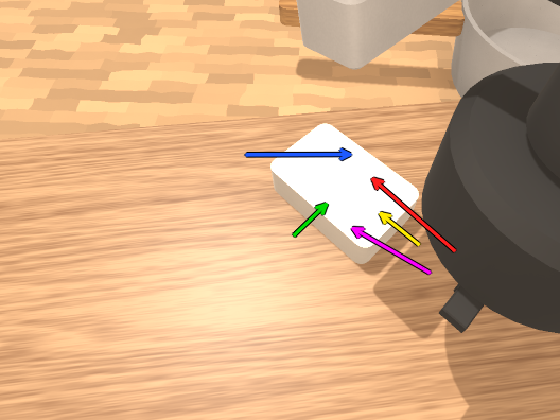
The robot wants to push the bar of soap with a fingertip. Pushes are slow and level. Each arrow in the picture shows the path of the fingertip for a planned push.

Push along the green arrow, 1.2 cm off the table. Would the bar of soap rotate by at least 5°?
No
